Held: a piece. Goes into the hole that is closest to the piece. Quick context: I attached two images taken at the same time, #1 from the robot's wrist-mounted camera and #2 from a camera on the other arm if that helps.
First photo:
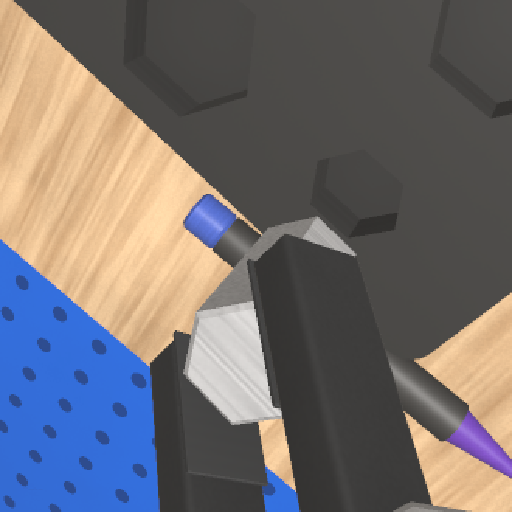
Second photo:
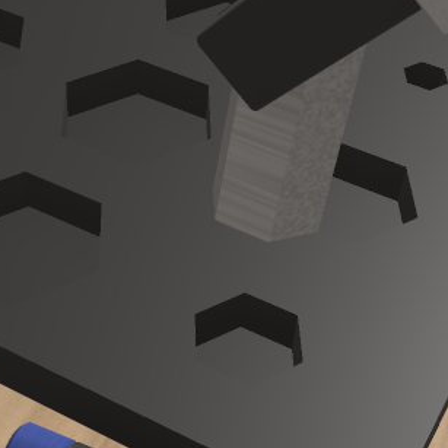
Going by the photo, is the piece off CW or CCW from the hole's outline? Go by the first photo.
It's off 2° CW.
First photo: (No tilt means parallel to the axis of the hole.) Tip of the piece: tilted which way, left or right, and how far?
8° to the left
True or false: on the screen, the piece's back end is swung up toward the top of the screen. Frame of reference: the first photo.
True
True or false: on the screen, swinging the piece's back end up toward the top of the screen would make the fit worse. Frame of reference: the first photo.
True
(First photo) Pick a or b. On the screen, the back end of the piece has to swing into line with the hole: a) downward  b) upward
a
